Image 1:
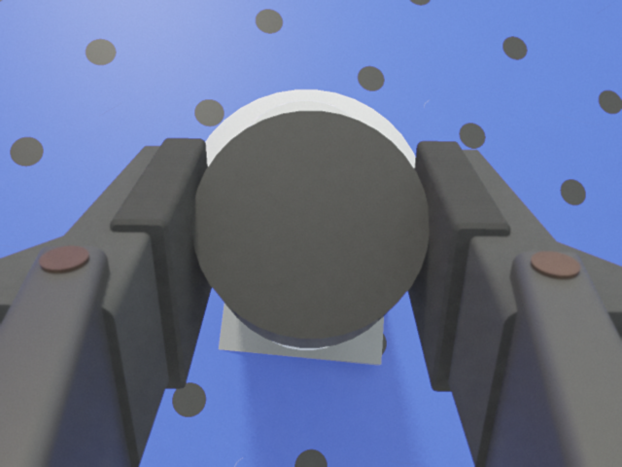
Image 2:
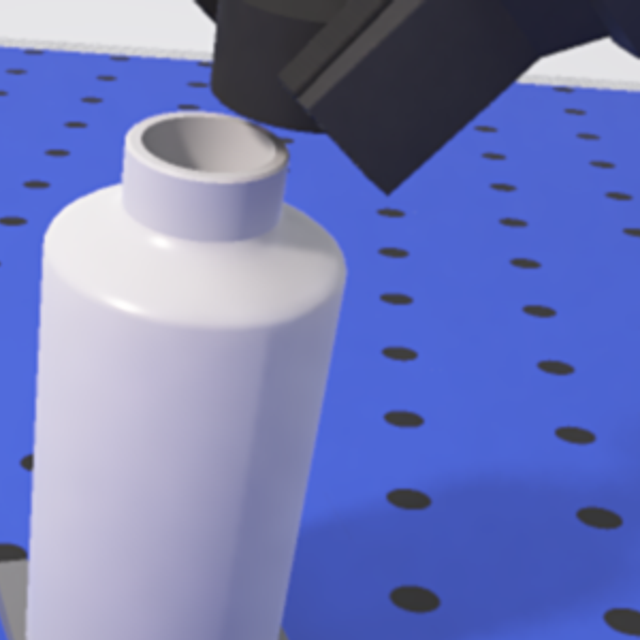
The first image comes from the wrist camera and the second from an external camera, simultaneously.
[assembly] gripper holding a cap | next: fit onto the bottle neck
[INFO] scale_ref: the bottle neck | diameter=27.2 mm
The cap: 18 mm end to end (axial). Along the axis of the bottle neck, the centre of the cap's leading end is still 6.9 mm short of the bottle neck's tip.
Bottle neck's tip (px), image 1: (305,164)
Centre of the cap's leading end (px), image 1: (309,248)
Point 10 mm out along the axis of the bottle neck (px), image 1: (305,143)
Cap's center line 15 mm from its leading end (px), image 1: (310,223)
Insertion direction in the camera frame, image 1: [0.00, 0.26, 0.97]
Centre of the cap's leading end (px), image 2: (308,95)
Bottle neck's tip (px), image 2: (208,143)
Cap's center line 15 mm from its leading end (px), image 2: (322,4)
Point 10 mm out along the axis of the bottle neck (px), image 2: (215,85)
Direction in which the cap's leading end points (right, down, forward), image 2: [-0.07, 0.80, 0.60]
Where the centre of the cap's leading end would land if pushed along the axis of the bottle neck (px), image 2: (302,134)
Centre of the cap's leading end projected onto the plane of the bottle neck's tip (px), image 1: (309,257)

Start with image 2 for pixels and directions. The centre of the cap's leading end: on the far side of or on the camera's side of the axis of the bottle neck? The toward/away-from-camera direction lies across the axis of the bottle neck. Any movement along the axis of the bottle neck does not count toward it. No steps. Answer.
Far side

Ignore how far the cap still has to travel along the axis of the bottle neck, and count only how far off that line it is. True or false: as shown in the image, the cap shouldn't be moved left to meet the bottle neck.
False

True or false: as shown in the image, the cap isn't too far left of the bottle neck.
True
